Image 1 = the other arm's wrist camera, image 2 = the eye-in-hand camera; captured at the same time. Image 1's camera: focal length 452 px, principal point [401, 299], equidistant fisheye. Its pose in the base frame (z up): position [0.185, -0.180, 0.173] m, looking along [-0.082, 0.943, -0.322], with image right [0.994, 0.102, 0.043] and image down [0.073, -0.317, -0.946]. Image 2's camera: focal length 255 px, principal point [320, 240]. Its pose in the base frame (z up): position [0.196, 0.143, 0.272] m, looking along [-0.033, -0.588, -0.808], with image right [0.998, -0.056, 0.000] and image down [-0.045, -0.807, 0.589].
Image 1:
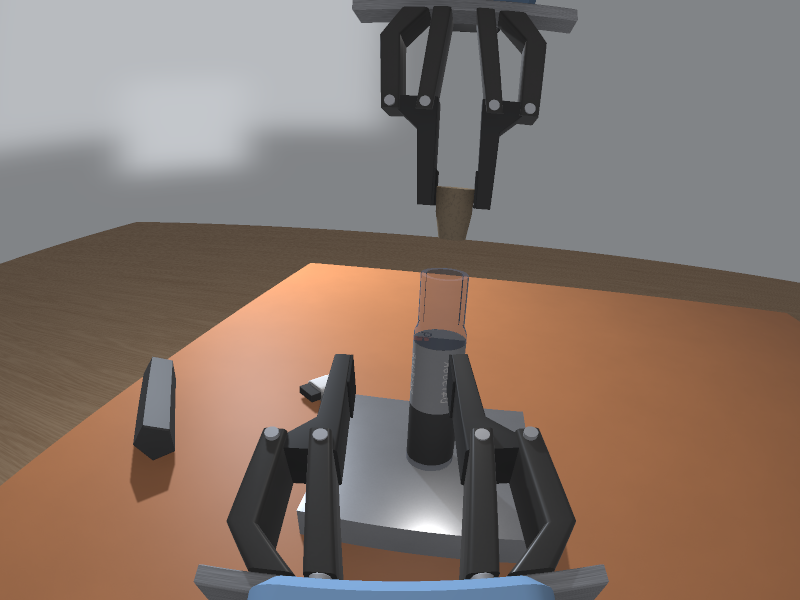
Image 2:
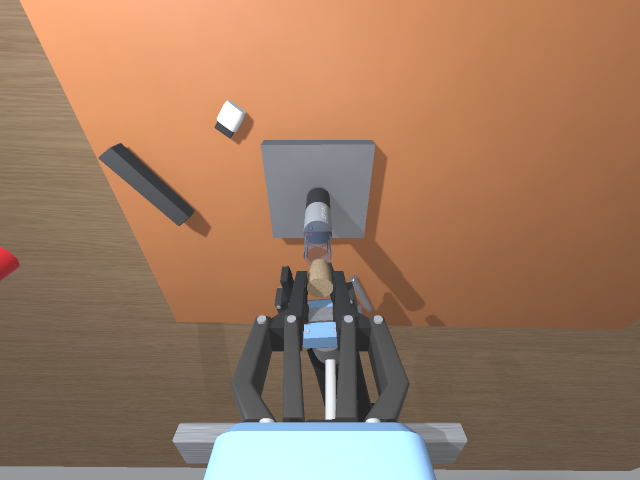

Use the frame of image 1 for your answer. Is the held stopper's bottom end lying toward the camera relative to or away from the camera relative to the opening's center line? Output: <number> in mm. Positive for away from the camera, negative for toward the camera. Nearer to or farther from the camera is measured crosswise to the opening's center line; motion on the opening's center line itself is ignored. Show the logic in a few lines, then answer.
Image 1: leading end at [451, 238], opening at [444, 274]
Image 2: leading end at [319, 265], opening at [317, 256]
Let g be the gap along the axis, d the offset away from image 1's camera, and s the offset to the right in image 1
s ≈ 2.0 mm
In image 1 it looks 16.4 mm out along the axis: 0.96 g + 0.26 d = 16.4
In image 2 it looks 6.7 mm out along the axis: 0.64 g - 0.77 d - 0.04 s = 6.7
Solving: g = 15.9 mm, d = 4.4 mm
=> 4.4
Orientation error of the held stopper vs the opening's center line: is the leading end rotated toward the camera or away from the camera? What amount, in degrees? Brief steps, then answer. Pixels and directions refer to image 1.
If it were straight, the held stopper would be seen about 79° from end-on
It's seen about 81° from end-on
Its tail end leans 81 - 79 = 2° away from the camera, so its leading end points toward the camera
=> Toward, 2 deg
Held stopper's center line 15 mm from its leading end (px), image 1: [454, 205]
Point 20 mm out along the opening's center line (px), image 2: [317, 273]
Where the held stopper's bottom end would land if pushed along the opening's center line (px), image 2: [319, 251]
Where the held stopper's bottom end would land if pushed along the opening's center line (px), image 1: [449, 272]
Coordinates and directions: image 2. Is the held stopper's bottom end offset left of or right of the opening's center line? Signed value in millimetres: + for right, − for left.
1.7
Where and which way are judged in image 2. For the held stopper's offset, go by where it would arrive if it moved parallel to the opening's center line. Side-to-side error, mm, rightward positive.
1.7 mm
